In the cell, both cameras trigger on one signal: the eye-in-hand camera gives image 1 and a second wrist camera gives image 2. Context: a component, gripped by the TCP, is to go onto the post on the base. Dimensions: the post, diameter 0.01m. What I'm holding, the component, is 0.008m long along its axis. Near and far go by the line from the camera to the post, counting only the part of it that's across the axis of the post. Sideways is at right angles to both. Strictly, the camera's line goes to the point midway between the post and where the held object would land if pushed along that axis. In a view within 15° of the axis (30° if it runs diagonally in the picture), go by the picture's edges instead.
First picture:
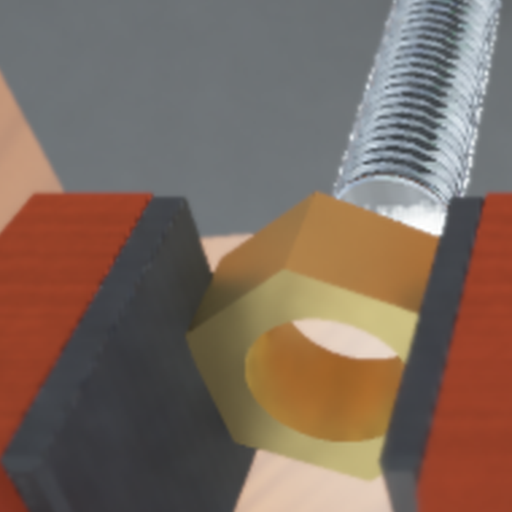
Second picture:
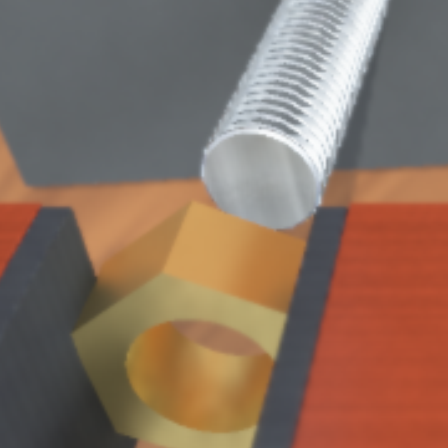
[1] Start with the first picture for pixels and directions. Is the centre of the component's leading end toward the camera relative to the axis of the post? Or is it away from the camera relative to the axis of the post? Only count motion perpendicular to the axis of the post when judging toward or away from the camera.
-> toward

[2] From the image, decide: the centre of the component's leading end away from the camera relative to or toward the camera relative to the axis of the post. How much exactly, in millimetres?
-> toward, 2.7 mm

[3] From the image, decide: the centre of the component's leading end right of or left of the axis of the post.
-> left

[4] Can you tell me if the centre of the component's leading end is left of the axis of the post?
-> yes

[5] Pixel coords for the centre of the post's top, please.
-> (391, 229)

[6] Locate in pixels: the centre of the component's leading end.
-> (357, 301)

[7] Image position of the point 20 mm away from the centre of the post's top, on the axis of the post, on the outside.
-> (346, 410)

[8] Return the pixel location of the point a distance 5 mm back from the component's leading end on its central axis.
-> (342, 348)

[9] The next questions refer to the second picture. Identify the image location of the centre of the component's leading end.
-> (230, 302)

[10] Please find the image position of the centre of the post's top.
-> (260, 183)

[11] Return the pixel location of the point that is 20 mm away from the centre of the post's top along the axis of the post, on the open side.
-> (194, 338)

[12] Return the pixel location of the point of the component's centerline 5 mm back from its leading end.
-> (216, 345)

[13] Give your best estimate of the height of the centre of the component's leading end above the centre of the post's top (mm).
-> 12.2 mm

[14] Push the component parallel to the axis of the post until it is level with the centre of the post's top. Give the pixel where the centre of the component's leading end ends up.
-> (266, 213)

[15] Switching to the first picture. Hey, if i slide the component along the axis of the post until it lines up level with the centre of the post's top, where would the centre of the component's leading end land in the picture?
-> (385, 198)
